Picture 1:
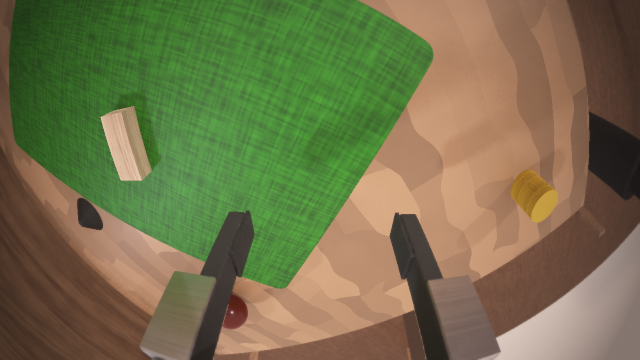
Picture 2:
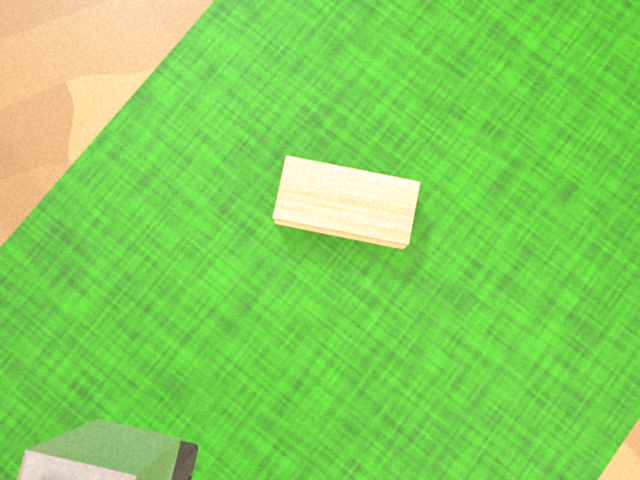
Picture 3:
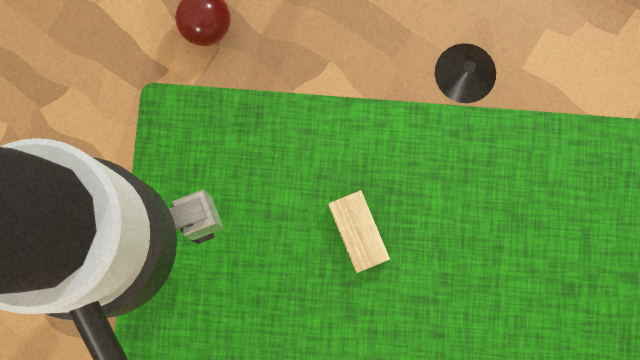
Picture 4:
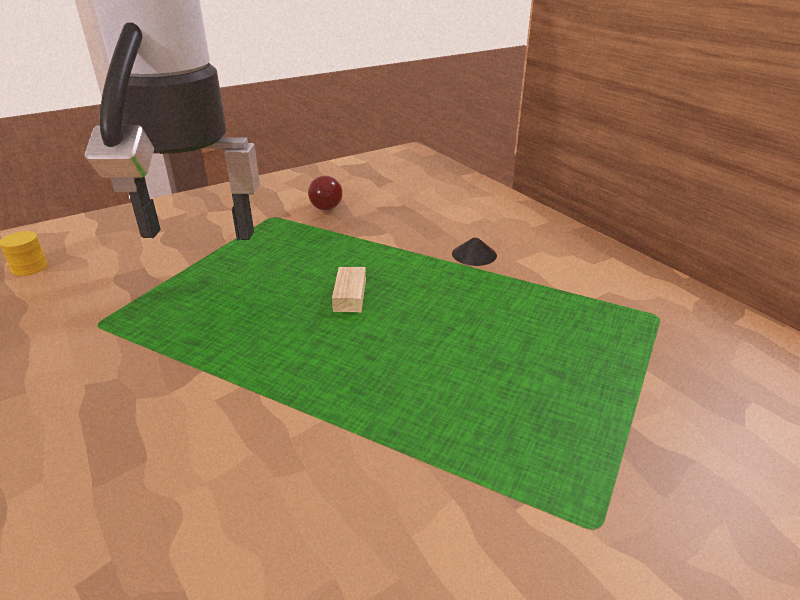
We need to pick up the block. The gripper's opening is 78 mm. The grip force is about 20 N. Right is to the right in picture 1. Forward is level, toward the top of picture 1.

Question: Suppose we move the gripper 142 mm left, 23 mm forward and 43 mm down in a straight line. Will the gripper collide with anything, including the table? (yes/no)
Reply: yes
